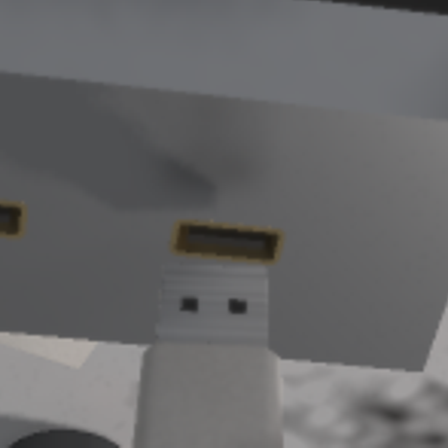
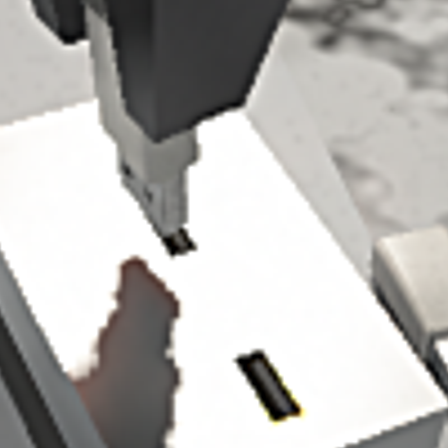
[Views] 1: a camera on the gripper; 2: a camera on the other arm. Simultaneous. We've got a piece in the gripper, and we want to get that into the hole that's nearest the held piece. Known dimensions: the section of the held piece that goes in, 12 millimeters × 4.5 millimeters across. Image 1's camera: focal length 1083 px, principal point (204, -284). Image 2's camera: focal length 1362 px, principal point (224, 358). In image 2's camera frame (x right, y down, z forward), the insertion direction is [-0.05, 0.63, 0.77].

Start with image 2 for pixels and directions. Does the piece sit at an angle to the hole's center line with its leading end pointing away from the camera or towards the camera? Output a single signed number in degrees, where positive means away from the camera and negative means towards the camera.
5
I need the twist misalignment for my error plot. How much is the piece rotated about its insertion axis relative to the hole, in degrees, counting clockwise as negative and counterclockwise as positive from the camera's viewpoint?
8°
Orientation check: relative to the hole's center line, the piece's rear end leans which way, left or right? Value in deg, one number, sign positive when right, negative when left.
-3
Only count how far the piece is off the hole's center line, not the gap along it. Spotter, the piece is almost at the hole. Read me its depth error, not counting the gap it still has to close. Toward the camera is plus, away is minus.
+3.2 mm
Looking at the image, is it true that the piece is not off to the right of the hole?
Yes
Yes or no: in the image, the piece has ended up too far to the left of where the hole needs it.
Yes
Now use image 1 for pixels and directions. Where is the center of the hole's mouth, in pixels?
(226, 242)
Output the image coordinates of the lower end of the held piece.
(215, 278)
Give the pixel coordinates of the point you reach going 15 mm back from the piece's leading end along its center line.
(210, 398)
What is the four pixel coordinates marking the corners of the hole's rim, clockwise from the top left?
(180, 223), (279, 233), (272, 260), (174, 250)
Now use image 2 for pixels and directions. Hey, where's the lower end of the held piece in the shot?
(154, 203)
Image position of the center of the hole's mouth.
(167, 227)
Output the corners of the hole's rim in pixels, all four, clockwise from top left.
(135, 204), (165, 195), (201, 250), (170, 260)
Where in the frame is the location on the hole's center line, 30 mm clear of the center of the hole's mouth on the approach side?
(171, 61)
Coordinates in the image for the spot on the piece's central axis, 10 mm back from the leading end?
(150, 154)
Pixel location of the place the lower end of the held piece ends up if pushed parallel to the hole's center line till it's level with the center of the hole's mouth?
(153, 242)
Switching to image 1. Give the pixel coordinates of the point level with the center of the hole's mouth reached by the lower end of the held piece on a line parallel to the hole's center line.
(214, 222)
